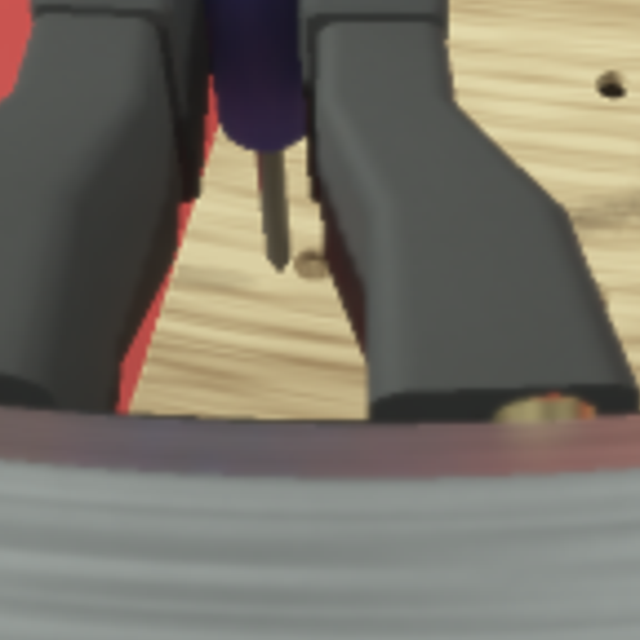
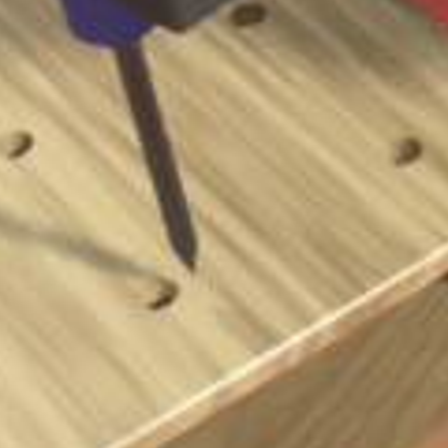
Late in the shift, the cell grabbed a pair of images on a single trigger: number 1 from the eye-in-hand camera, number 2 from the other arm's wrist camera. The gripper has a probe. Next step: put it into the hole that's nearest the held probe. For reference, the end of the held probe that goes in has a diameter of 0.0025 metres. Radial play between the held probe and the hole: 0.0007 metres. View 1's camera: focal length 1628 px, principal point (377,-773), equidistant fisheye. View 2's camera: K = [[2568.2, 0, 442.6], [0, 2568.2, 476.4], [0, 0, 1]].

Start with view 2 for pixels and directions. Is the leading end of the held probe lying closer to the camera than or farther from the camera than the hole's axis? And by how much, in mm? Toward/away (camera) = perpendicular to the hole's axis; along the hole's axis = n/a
1.4 mm closer

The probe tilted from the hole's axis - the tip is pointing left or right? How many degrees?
0°

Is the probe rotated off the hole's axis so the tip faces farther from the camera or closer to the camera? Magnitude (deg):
1° closer

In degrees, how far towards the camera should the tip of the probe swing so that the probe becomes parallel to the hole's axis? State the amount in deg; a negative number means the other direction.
-1

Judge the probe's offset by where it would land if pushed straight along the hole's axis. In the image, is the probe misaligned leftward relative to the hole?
No

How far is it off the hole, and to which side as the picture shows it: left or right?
3.6 mm to the right
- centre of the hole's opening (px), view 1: (313,264)
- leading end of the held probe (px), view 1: (280,272)
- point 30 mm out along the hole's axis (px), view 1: (296,102)
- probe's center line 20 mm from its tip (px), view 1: (271,170)
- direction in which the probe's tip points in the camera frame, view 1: [0.00, 0.91, 0.42]
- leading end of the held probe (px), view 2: (193,272)
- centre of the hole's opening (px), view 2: (157,294)
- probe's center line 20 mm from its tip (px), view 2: (143,103)
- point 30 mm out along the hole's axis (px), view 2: (79,40)
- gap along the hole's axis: 2.6 mm
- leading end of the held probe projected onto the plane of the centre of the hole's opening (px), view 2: (199,293)
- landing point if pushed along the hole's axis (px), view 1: (282,284)
